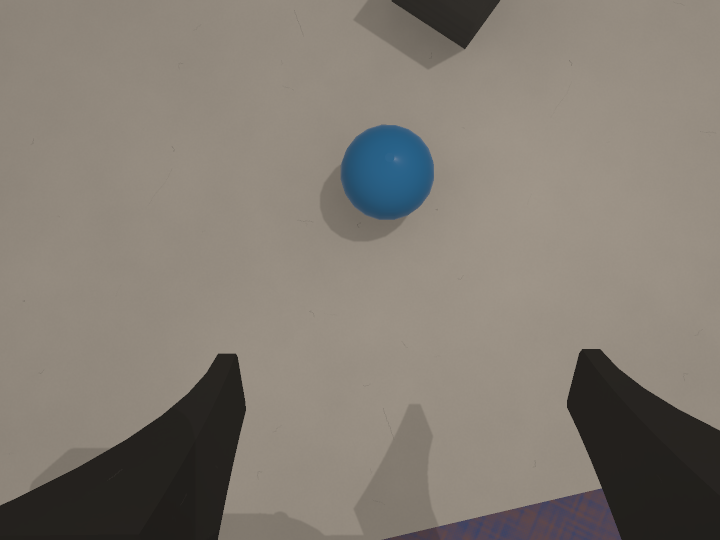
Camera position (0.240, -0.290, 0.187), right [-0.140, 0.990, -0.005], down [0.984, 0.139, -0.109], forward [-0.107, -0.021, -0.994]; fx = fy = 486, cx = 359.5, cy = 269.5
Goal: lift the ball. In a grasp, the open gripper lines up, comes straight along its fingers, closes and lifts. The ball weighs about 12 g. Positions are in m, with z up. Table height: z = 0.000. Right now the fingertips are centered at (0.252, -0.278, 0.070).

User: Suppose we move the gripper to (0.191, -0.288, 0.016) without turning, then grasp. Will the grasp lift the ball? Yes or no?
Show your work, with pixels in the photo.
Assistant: Open fingertips: (279, 190) and (495, 187)
Their height above the table: 0.016 m
Way in: clear.
The fingers overlap it by 0.015 m from their tips.
Width at the pads: 0.032 m
Once gripped, the pads press on it about 15° from head-on.
Weight: about 12 g
Center of mass: (387, 173)
The pads can hold that.
Answer: Yes
